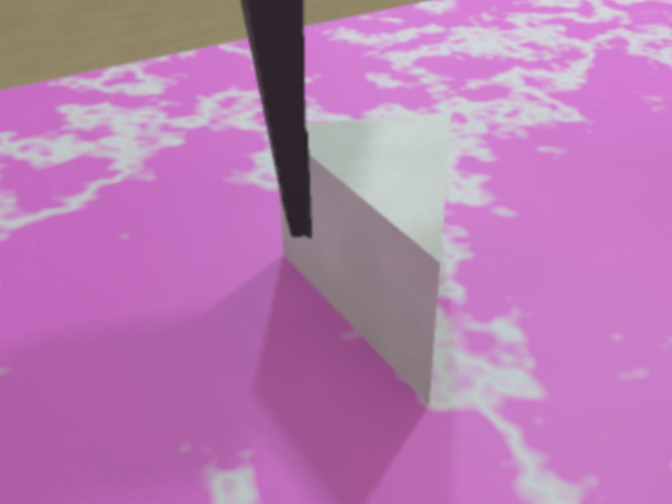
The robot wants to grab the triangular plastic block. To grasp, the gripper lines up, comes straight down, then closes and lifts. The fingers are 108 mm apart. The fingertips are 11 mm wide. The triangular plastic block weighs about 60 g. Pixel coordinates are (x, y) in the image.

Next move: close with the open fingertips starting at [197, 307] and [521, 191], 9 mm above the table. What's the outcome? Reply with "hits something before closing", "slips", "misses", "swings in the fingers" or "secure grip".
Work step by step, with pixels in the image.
Way in: clear.
The fingers overlap it by 31 mm from their tips.
Width at the pads: 45 mm
Once gripped, the pads press on it head-on.
Weight: about 60 g
Center of mass: [383, 228], 13 mm horizontally from the middle of where it's gripped
The pads can hold that.
Answer: secure grip
